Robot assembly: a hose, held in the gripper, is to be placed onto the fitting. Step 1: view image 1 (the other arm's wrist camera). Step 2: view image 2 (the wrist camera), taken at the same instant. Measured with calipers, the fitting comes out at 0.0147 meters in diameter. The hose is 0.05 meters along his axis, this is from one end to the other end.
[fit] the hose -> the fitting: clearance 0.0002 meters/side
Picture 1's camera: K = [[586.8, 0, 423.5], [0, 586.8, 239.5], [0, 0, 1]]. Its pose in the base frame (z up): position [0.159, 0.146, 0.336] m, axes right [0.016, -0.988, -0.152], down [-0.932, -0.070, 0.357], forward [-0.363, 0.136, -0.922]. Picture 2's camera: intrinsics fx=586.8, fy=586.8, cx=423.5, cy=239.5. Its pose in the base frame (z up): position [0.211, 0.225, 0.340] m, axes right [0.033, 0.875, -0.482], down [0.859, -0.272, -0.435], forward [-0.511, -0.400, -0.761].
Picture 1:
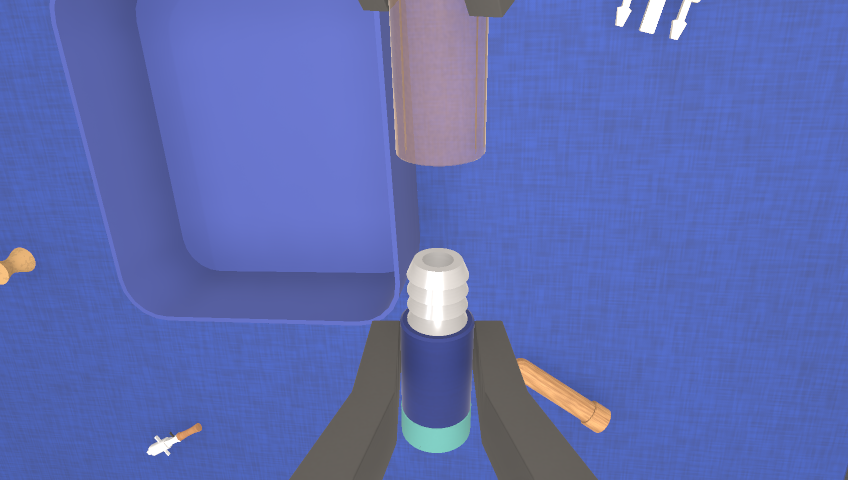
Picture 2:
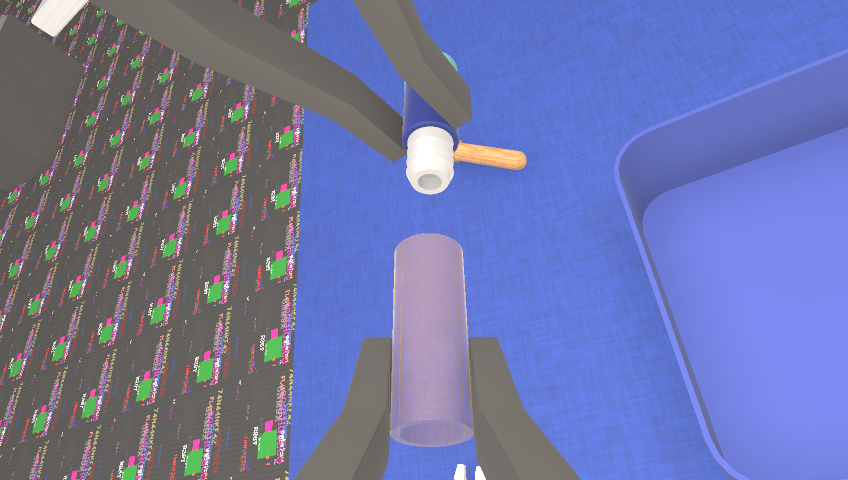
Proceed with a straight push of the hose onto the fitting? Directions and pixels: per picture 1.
Yes. It's lined up and straight, so push it straight on.
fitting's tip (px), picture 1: (438, 259)
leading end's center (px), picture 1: (440, 151)
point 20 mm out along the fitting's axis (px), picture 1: (439, 178)
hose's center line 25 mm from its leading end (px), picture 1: (439, 26)
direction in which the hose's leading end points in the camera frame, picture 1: [0.03, 0.89, 0.45]
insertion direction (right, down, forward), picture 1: [0.00, 0.89, 0.46]
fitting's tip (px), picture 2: (429, 182)
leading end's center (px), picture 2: (428, 253)
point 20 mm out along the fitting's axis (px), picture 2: (429, 235)
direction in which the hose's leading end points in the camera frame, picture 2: [-0.01, -0.81, 0.59]
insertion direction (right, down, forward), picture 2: [0.02, -0.81, 0.59]
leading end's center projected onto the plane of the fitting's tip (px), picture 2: (429, 183)
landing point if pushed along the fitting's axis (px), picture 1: (439, 258)
